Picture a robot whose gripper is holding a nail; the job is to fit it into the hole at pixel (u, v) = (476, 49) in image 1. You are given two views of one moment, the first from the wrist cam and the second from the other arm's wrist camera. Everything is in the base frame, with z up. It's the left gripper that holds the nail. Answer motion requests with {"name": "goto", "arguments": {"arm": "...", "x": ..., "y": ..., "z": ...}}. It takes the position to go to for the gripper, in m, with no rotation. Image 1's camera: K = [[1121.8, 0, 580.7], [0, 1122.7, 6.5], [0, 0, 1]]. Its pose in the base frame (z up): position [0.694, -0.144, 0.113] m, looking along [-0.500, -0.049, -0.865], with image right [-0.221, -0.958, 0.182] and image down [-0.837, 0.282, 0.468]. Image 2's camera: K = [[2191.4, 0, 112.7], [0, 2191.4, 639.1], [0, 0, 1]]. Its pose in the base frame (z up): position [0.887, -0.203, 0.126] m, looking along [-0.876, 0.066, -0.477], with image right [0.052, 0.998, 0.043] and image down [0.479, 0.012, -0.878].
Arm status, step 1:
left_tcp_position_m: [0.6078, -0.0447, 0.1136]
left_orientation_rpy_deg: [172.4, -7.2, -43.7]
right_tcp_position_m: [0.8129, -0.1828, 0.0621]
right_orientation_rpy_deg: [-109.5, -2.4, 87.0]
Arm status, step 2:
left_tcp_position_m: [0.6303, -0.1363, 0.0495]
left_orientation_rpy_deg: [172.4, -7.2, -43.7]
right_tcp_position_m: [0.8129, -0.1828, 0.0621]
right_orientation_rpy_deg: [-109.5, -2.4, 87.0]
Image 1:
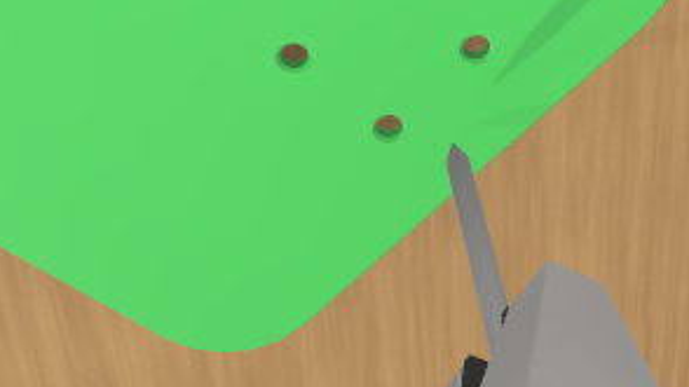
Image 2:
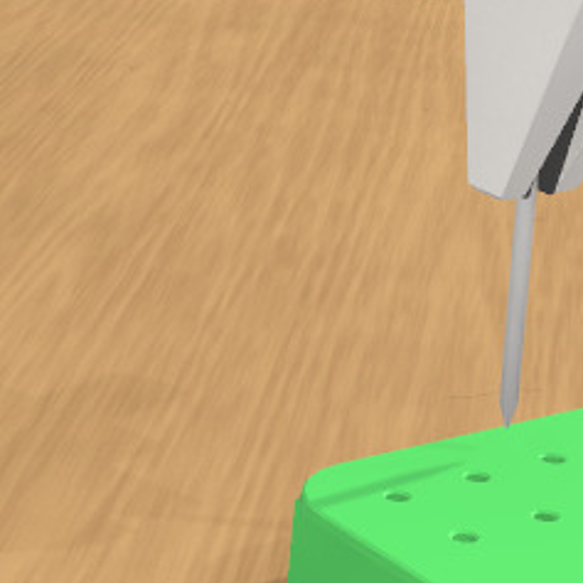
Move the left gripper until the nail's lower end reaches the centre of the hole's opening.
{"name": "goto", "arguments": {"arm": "left", "x": 0.6386, "y": -0.1415, "z": 0.0463}}
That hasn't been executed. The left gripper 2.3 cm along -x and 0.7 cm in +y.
{"name": "goto", "arguments": {"arm": "left", "x": 0.6073, "y": -0.1293, "z": 0.0495}}
